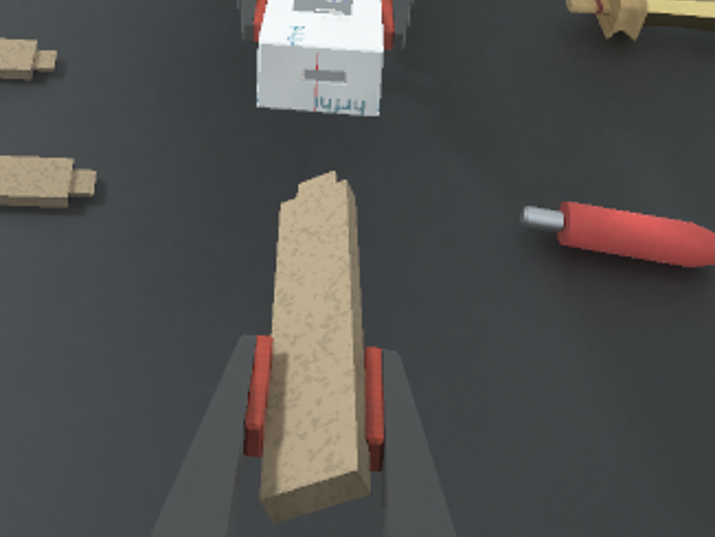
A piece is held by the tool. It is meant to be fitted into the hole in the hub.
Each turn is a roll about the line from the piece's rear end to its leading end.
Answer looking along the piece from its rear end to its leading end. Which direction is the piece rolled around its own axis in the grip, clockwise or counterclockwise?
counterclockwise
